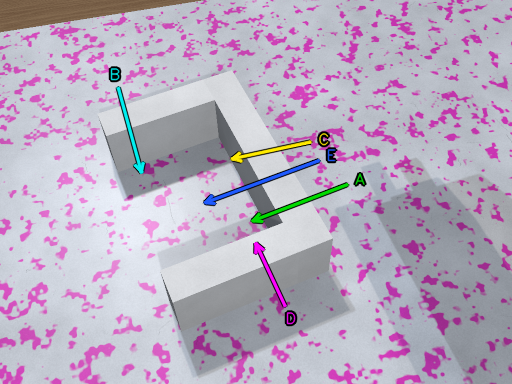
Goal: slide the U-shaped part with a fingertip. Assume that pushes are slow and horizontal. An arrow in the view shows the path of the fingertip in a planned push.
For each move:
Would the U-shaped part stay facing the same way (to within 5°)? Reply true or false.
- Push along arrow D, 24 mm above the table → true
